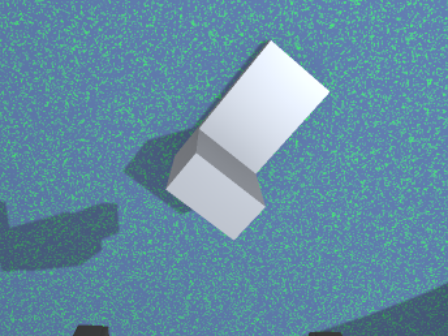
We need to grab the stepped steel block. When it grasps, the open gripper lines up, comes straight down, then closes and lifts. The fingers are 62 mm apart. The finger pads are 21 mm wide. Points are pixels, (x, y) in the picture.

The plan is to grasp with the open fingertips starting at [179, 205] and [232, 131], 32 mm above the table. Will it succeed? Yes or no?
Yes
